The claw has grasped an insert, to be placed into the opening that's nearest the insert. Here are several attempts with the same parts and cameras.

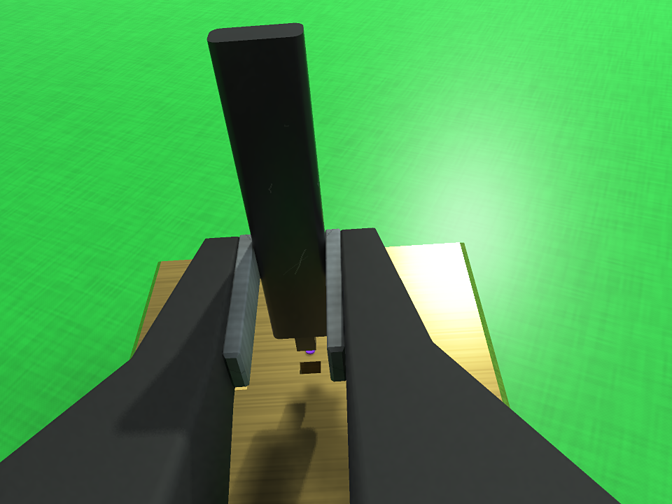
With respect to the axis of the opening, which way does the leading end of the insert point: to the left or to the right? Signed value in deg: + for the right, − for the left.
0
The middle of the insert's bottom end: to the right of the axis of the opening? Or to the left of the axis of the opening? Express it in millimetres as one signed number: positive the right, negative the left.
0
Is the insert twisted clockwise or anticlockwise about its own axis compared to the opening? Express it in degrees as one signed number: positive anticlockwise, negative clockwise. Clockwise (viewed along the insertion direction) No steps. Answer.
0
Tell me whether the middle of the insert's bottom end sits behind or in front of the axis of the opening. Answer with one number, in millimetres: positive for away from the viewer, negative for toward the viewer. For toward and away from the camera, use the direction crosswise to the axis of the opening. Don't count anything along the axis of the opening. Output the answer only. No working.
0
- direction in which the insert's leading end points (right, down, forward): [0.06, 0.73, 0.69]

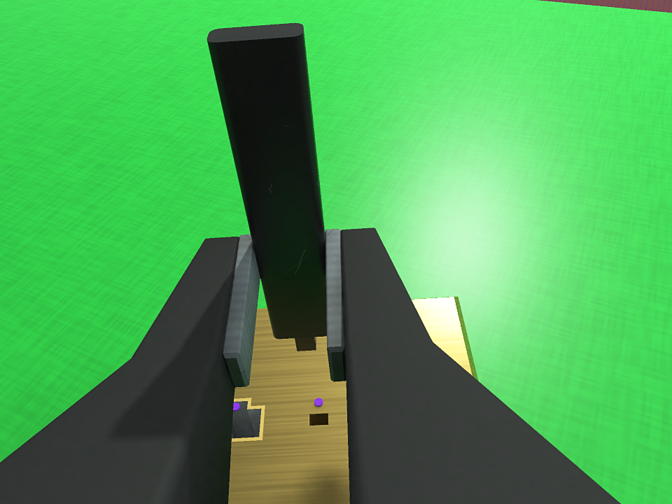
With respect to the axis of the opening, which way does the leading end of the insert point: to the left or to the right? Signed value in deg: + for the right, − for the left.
0
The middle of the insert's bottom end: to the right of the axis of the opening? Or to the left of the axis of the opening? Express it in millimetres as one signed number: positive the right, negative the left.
0
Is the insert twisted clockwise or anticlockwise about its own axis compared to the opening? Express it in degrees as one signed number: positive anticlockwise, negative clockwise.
0
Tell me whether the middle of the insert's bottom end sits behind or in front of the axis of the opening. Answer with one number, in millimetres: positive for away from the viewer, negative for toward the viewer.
0
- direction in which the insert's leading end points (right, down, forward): [0.06, 0.73, 0.69]

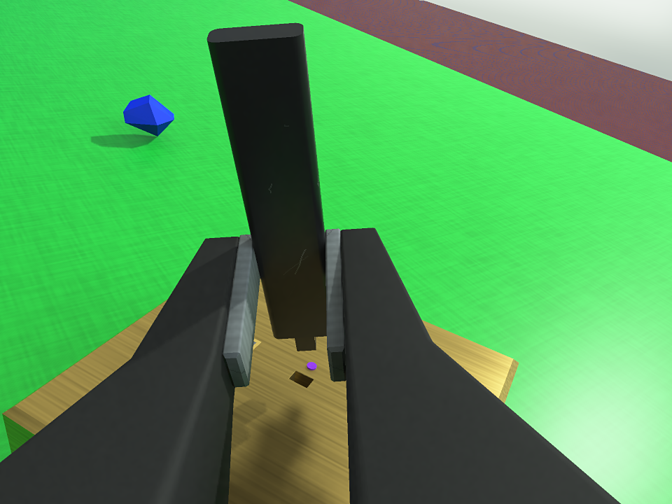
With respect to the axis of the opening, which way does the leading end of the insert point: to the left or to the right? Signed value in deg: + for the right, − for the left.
+11
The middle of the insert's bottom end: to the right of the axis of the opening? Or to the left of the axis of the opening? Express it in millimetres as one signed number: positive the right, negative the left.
0
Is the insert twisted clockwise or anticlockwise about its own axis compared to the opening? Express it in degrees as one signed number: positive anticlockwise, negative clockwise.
+29
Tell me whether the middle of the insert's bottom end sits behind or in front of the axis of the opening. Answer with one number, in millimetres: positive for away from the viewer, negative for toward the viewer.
0
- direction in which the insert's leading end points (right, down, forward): [0.06, 0.73, 0.69]

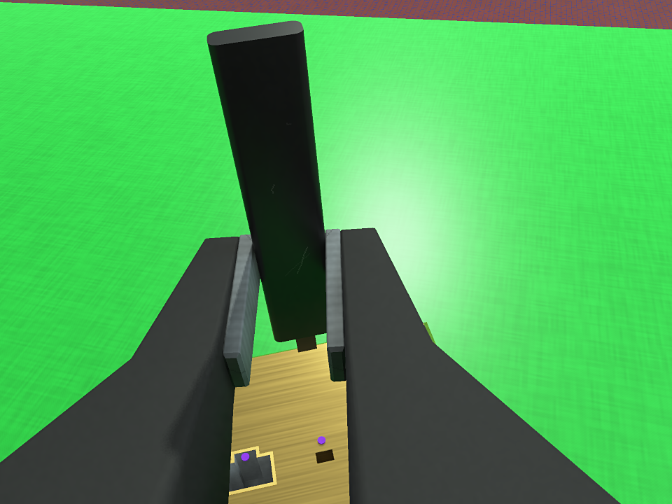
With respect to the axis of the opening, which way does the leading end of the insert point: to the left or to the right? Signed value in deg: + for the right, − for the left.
0
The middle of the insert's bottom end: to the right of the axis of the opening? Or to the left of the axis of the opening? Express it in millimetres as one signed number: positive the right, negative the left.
0
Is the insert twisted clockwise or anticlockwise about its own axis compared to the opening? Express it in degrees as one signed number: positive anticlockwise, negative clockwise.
0
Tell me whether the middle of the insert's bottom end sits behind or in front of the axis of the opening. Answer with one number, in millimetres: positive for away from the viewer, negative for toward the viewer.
0
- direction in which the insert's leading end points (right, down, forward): [0.07, 0.72, 0.69]

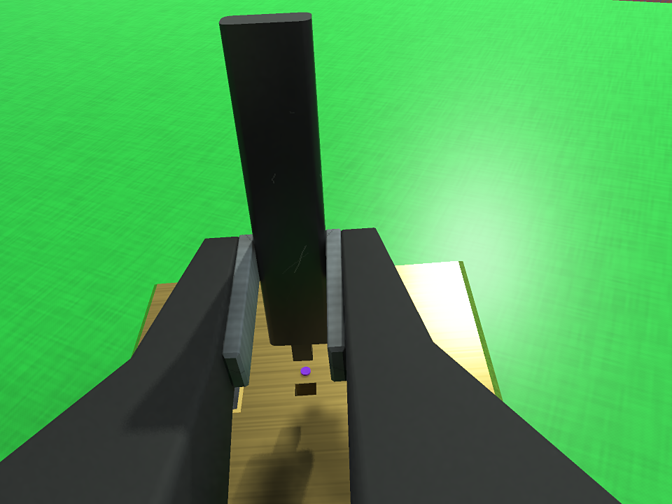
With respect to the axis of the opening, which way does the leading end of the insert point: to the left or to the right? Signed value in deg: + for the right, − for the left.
-3
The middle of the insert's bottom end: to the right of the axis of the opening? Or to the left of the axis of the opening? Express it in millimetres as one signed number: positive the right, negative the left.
+1
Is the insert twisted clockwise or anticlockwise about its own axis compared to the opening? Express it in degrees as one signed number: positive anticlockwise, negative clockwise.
0
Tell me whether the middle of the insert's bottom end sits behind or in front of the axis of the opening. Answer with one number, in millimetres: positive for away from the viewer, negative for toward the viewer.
+1
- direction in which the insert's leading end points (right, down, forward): [0.04, 0.80, 0.60]

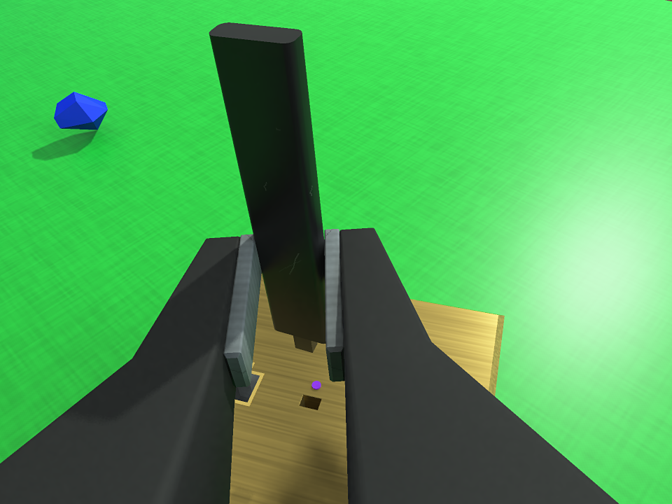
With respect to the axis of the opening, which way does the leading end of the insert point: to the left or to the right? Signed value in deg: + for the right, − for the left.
0
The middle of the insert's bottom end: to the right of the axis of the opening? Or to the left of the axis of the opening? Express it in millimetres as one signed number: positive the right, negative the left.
+1
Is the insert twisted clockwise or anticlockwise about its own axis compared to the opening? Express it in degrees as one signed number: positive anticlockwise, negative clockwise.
-5
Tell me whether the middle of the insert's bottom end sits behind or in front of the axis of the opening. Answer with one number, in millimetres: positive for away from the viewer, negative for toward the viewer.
0
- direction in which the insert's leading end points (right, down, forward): [0.06, 0.73, 0.69]

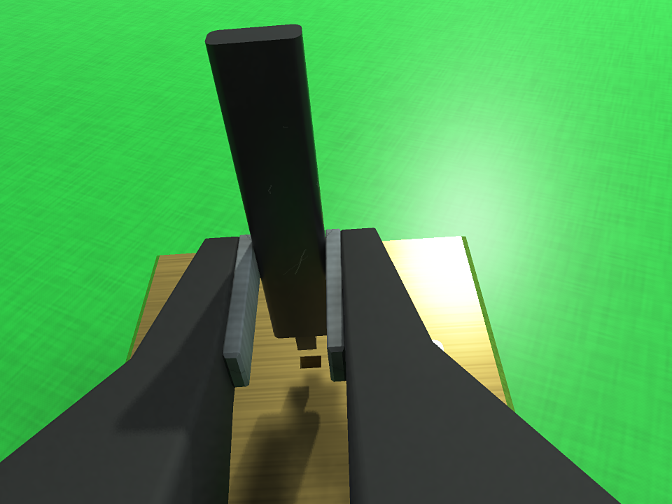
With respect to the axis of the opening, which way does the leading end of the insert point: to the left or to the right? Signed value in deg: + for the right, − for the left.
0
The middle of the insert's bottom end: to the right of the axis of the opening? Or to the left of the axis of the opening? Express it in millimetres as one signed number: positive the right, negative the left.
0
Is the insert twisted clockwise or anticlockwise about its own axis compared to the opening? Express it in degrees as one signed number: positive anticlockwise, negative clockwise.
0
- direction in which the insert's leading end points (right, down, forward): [0.07, 0.72, 0.69]

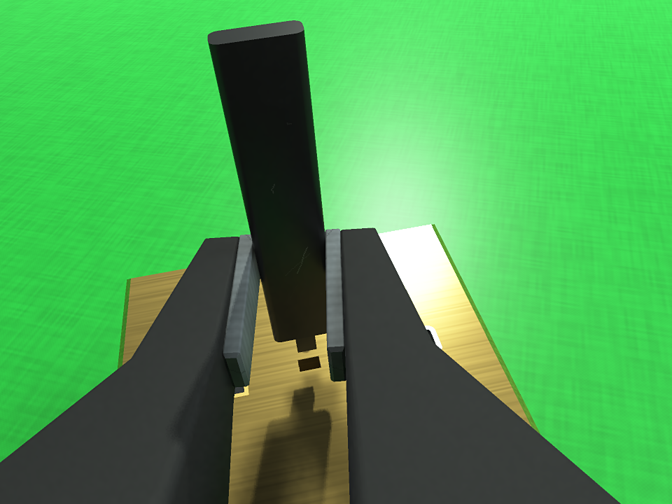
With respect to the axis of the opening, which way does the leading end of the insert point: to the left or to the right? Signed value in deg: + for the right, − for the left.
0
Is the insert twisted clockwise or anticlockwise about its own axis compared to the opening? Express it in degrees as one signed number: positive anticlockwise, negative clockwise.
0
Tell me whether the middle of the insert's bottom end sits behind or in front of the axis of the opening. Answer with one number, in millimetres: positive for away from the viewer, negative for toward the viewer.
0
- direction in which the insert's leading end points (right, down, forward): [0.06, 0.73, 0.68]
